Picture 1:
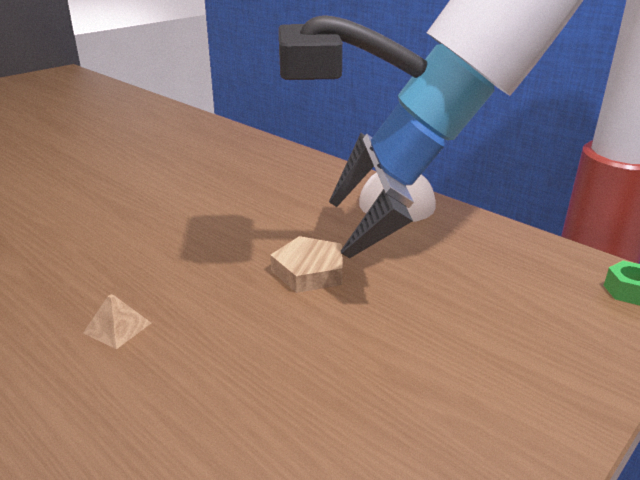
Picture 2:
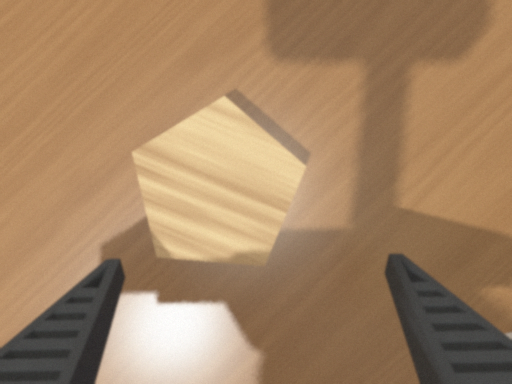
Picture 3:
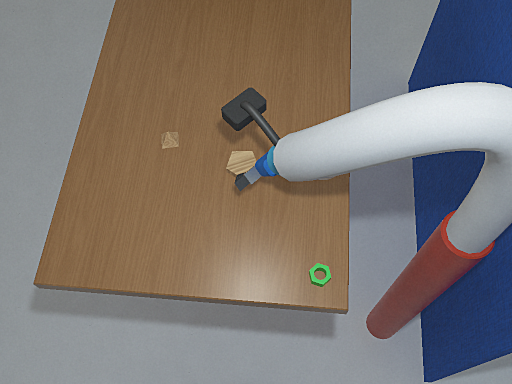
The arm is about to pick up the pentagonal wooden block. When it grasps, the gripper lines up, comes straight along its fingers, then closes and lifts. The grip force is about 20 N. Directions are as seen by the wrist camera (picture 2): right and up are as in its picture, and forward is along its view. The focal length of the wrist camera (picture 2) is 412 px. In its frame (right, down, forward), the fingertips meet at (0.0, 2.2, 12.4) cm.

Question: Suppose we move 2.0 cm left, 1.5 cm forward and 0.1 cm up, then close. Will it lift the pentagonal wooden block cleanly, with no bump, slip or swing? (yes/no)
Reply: no

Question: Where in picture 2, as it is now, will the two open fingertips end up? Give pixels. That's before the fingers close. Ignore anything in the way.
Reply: (77, 257) and (312, 253)

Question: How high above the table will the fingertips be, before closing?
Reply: 1.7 cm

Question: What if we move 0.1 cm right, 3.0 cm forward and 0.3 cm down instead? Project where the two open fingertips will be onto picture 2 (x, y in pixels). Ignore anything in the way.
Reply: (152, 262) and (363, 258)

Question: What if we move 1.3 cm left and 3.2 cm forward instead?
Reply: (115, 252) and (324, 248)
